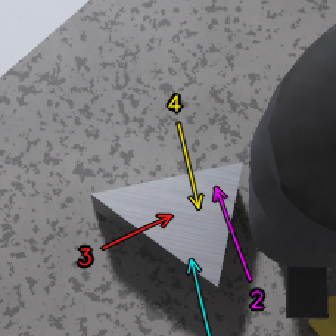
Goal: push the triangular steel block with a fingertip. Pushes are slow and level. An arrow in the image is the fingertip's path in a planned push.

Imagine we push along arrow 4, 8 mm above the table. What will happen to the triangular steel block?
It slides, and turns clockwise by about 20° (seen from above).
